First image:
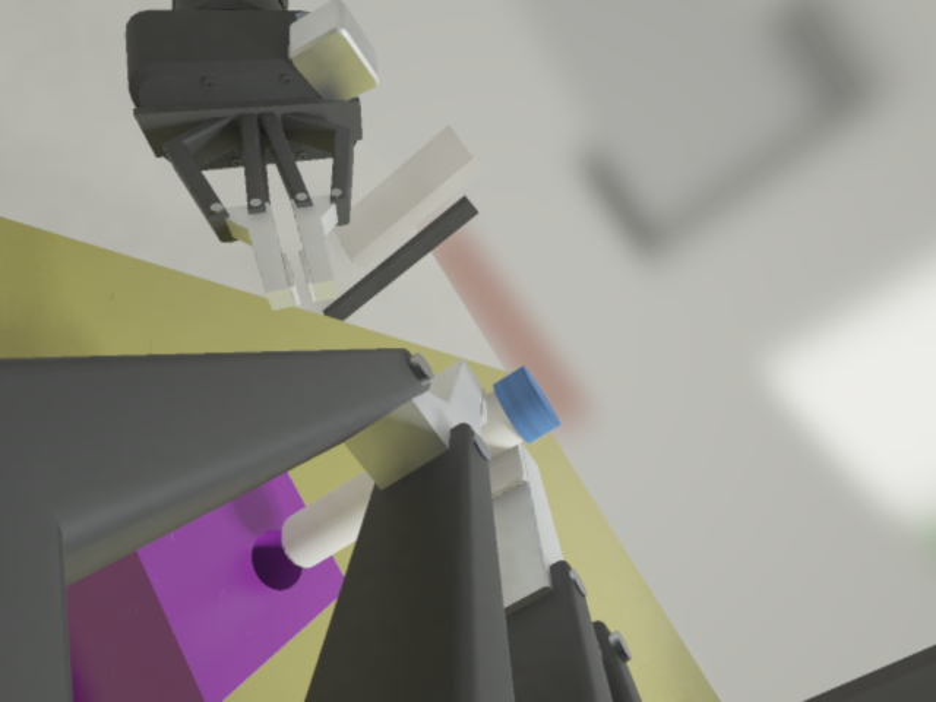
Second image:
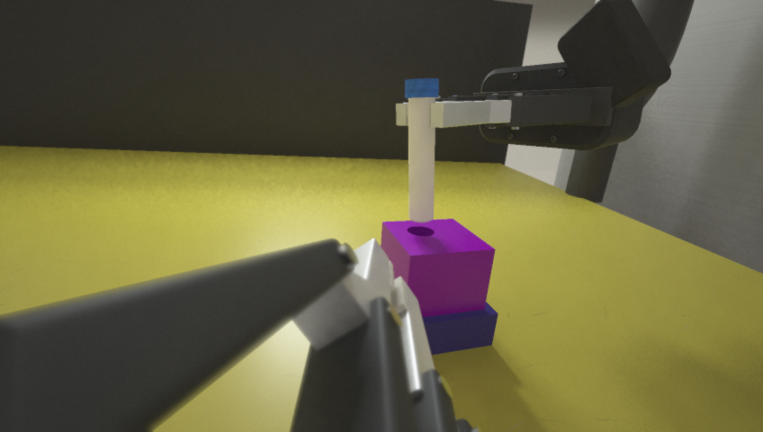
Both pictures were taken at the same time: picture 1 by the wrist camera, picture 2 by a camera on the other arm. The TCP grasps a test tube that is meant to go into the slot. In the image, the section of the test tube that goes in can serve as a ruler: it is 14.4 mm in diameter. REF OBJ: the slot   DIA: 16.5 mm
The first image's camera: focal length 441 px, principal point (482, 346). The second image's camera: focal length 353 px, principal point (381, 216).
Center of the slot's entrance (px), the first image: (278, 559)
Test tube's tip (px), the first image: (299, 542)
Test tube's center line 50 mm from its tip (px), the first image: (452, 449)
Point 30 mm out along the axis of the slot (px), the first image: (359, 504)
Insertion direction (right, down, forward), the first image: [-0.80, 0.57, 0.21]
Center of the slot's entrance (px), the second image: (420, 231)
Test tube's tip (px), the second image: (421, 219)
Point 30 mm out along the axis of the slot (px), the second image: (425, 182)
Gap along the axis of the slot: 7.9 mm
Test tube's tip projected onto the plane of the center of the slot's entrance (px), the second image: (420, 231)
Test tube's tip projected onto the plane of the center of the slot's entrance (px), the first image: (279, 555)

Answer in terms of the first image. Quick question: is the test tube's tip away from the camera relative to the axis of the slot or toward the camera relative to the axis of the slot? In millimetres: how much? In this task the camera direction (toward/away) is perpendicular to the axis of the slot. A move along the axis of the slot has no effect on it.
Away, 0.8 mm

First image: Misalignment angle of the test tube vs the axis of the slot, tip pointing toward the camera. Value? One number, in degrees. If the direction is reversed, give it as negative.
5

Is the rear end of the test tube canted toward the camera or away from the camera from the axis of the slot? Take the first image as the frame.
Away

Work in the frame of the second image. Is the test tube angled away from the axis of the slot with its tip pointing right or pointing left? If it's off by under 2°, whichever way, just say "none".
Right

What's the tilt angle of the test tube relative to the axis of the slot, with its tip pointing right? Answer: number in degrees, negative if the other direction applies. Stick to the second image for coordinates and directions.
5
